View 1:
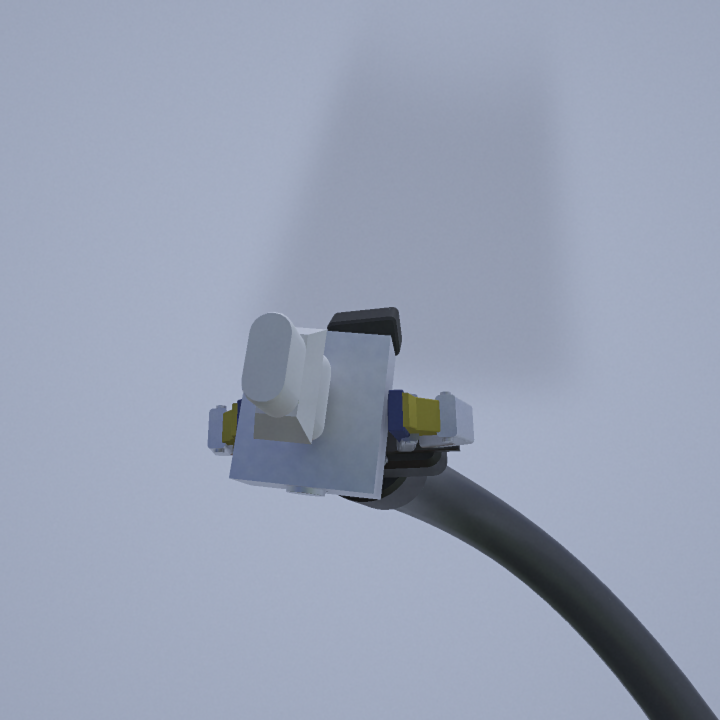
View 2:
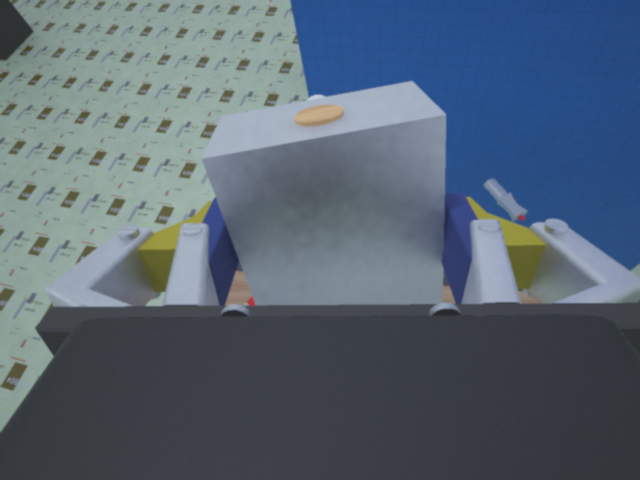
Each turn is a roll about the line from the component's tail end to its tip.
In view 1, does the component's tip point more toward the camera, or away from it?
toward

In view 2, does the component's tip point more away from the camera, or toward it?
away

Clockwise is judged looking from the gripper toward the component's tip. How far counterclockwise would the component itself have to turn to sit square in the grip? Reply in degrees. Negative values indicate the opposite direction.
-8

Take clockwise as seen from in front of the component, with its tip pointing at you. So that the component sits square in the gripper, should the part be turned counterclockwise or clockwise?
counterclockwise

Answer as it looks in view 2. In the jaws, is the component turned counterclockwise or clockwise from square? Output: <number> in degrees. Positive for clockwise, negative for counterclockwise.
-8

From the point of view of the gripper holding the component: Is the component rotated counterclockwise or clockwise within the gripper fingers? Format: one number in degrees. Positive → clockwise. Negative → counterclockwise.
-8
